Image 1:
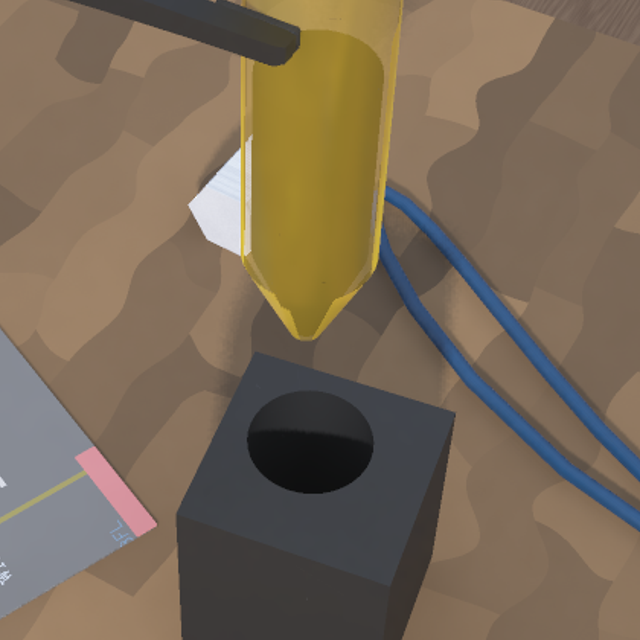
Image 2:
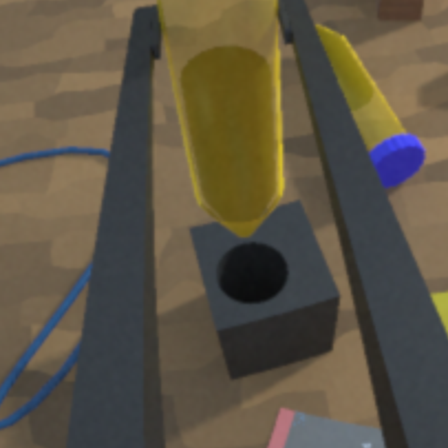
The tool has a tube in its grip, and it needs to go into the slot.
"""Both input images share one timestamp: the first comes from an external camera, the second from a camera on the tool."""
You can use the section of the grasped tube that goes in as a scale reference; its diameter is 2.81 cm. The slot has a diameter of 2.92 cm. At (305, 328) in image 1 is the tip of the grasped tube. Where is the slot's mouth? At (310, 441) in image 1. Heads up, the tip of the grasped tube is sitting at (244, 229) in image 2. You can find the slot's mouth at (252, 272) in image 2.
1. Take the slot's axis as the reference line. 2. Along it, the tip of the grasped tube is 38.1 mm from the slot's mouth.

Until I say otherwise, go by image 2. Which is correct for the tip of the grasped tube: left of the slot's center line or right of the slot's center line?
left
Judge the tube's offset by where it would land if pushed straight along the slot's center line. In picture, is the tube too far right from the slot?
No
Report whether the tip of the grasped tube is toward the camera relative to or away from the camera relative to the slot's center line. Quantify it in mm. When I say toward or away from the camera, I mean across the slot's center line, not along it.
3 mm toward
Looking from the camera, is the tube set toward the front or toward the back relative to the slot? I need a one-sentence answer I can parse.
It is set toward the front.
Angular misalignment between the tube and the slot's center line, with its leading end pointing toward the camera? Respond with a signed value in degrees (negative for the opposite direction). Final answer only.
0
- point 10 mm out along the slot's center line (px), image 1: (311, 415)
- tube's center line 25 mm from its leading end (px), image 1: (309, 250)
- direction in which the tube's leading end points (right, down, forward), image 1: [0.03, 0.66, 0.75]
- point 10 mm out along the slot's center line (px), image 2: (250, 260)
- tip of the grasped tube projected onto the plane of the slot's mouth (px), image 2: (250, 279)
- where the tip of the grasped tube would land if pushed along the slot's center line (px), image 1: (300, 432)
